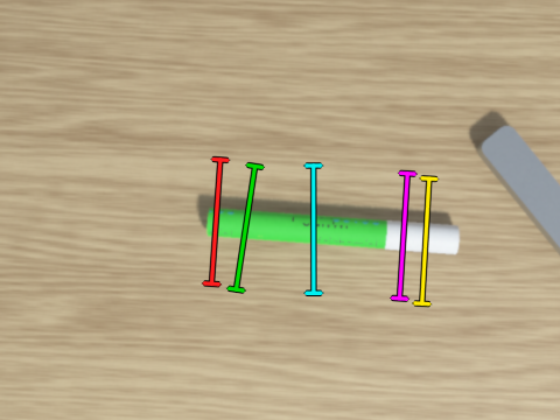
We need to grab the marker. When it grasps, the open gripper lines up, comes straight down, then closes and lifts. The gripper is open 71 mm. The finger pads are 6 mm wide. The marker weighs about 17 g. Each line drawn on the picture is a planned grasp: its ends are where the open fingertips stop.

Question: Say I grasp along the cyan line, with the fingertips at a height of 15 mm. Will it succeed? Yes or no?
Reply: No
